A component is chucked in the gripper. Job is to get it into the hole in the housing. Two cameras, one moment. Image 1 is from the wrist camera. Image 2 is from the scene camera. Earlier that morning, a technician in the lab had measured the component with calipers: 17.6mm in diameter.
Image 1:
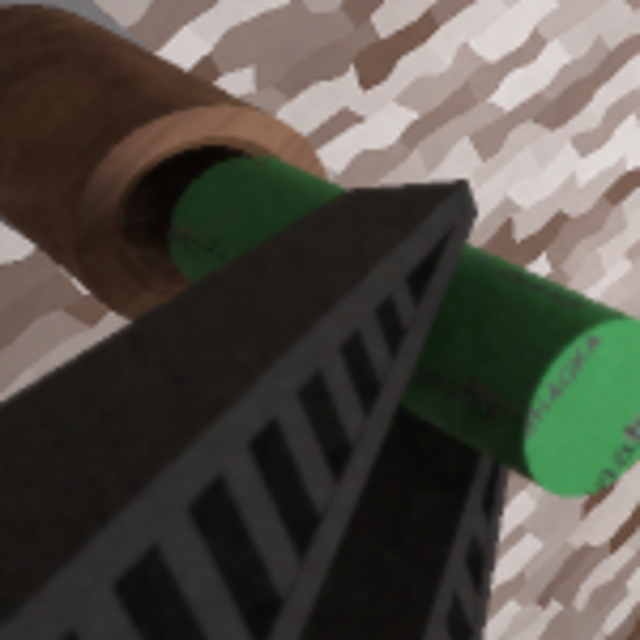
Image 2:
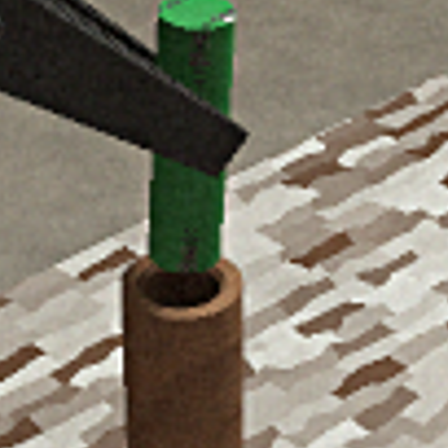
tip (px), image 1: [246, 225]
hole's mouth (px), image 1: [211, 220]
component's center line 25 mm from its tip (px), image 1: [363, 285]
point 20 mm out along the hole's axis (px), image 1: [287, 270]
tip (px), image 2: [184, 253]
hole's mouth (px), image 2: [181, 282]
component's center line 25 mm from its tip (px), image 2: [188, 163]
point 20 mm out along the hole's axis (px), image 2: [180, 213]
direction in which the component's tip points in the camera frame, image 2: [-0.01, 0.84, 0.54]
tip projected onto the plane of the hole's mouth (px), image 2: [184, 278]
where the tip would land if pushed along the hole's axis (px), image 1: [220, 207]
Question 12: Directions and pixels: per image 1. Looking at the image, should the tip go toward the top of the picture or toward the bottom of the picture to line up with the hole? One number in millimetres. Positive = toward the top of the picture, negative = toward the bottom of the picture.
-1
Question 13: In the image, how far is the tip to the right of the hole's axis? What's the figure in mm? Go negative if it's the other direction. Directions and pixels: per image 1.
1
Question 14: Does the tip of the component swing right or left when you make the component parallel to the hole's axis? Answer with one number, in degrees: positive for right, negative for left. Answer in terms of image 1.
3.8
